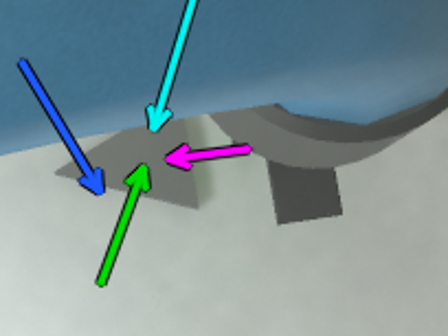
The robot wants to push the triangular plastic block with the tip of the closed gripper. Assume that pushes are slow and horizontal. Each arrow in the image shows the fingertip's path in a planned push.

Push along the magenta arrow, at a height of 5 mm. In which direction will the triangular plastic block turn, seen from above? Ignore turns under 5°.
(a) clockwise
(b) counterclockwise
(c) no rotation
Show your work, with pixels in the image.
The push goes from (247, 149) to (169, 159).
In the image, it goes mostly left.
The center of mass is at (144, 159).
The push's line passes through the center of mass.
Pushing left, through the center of mass, slides it with almost no turn.
Answer: c
